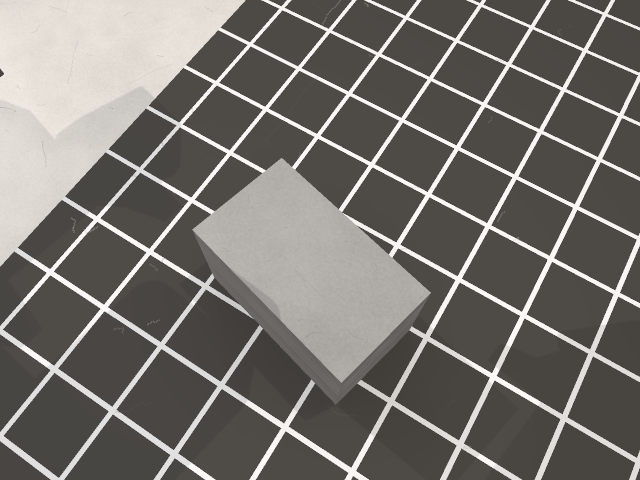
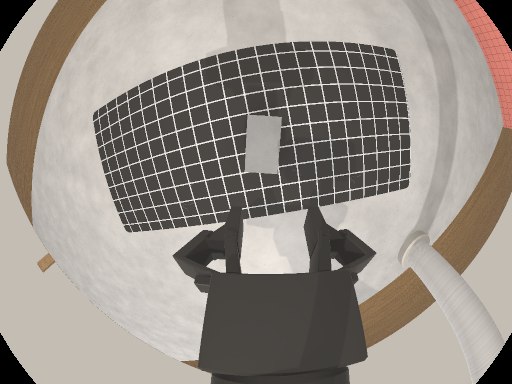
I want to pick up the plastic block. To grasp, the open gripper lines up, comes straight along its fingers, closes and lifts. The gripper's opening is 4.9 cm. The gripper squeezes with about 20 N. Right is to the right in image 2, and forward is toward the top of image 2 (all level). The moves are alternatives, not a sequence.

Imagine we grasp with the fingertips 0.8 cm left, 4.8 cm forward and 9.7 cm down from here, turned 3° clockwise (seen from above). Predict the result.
It's held firmly, and lifts cleanly.

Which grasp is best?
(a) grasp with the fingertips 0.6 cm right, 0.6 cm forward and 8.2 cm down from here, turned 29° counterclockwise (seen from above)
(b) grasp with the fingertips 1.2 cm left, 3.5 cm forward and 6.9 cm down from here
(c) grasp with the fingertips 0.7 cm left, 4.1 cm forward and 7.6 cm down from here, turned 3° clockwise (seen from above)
(c)

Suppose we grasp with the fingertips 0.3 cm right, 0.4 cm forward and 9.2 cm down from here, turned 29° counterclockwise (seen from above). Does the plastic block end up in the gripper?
No

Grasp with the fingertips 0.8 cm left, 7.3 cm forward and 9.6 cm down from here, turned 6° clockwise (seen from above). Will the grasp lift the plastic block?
Yes.

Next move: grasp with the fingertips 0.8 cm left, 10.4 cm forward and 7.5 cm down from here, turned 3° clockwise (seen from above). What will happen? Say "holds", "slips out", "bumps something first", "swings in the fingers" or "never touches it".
never touches it

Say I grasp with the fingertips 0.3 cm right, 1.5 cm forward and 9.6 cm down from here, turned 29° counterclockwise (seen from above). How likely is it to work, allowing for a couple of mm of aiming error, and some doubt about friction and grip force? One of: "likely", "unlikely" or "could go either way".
unlikely

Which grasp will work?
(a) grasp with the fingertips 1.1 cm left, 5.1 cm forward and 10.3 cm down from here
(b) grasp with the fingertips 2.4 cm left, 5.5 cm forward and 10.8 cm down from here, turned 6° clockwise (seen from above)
(a)

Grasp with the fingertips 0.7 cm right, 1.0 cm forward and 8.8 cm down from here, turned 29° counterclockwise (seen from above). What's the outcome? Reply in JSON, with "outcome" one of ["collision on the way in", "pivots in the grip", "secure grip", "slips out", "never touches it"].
{"outcome": "slips out"}

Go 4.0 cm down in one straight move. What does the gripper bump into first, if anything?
Nothing

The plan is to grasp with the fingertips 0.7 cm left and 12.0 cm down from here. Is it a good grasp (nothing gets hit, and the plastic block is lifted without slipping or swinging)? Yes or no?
No

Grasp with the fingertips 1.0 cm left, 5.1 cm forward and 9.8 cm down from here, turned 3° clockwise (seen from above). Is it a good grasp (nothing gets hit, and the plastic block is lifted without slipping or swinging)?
Yes

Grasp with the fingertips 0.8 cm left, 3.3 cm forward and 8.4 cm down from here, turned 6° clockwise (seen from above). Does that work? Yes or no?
Yes

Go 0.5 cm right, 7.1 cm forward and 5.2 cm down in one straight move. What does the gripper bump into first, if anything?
Nothing

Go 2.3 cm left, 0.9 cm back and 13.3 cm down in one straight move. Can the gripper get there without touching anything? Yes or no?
No

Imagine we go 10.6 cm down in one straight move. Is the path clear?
Yes.
